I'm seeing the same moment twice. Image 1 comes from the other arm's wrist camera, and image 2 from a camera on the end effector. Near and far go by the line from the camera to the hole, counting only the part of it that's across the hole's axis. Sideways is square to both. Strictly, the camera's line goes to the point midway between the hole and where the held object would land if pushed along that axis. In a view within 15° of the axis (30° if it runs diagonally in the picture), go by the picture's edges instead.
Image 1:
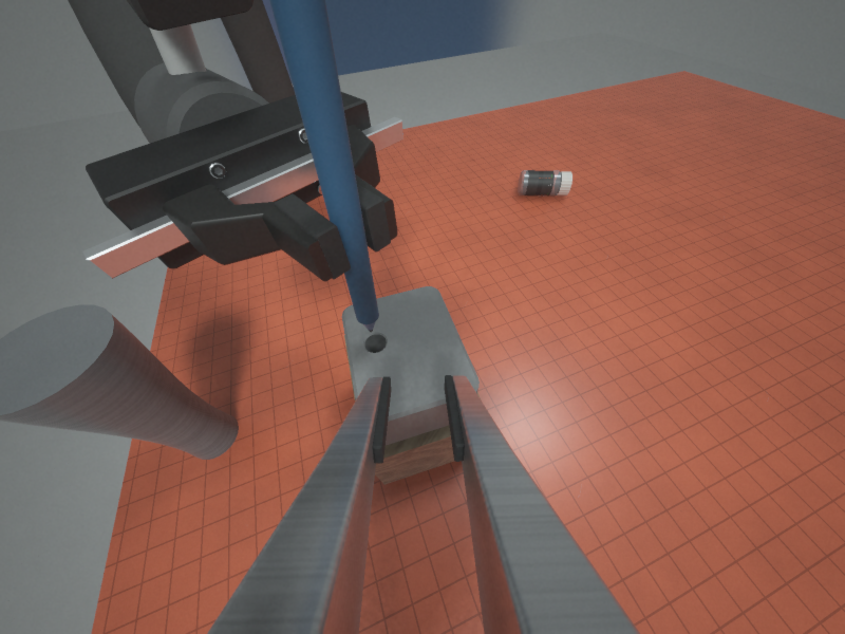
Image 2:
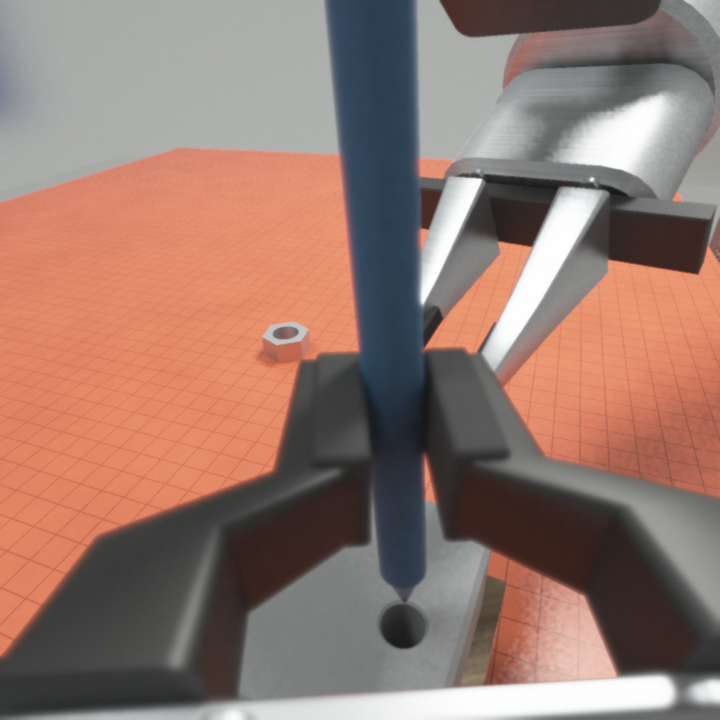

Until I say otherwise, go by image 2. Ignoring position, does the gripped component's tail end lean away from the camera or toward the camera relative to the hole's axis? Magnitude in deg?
away, 1°

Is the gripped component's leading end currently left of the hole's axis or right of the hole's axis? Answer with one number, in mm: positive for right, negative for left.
0.2

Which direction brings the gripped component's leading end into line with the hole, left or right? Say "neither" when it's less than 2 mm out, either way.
neither

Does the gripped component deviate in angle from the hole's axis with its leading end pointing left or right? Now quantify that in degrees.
right, 3°

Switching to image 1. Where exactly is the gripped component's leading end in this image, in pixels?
(371, 331)

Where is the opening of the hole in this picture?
(375, 342)

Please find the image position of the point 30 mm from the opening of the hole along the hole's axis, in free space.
(362, 302)

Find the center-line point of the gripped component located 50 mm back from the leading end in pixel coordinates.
(351, 242)

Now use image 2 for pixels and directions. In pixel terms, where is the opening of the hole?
(403, 624)

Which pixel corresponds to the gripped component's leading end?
(404, 600)

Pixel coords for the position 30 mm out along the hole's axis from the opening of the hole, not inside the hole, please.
(405, 540)

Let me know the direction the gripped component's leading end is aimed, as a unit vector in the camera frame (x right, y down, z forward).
[0.08, 0.84, 0.53]

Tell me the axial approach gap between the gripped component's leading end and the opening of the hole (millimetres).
9.6 mm

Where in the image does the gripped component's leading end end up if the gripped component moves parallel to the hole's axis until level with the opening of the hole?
(404, 624)

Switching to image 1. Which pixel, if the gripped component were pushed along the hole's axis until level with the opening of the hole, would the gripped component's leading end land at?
(374, 342)
